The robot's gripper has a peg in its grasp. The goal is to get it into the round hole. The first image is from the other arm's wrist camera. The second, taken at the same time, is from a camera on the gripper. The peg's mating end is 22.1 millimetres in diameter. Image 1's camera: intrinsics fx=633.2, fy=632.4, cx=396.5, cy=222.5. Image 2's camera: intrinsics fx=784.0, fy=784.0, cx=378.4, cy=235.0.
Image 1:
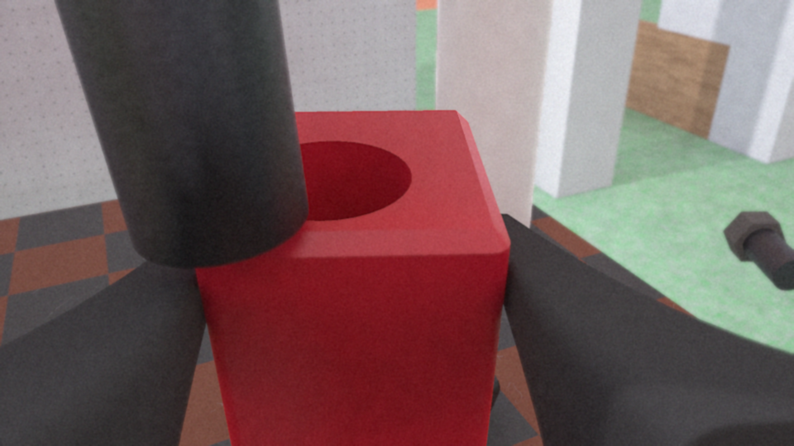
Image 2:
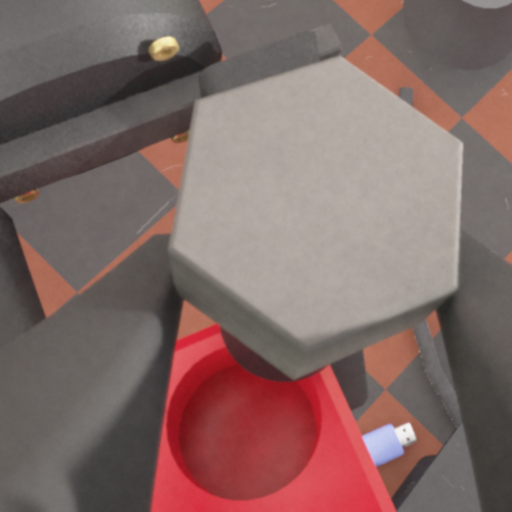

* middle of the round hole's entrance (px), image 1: (326, 176)
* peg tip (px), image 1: (222, 219)
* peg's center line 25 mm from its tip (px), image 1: (176, 18)
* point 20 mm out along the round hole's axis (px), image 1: (318, 39)
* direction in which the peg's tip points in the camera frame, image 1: [0.06, 0.86, 0.51]
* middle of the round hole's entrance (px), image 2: (245, 419)
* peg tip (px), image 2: (285, 316)
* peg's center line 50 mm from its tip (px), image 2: (320, 208)
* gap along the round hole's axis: 0.8 mm
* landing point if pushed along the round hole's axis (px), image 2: (285, 318)
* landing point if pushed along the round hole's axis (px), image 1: (223, 224)
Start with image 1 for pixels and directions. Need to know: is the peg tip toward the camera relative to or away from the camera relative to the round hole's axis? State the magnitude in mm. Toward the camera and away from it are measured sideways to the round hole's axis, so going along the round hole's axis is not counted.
toward, 10.6 mm
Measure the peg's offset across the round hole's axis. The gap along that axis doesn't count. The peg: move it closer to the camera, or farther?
Farther
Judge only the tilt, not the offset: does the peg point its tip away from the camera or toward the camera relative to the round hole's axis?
toward
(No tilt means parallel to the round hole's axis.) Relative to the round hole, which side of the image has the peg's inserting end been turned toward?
Right
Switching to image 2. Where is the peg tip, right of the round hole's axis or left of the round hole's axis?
right
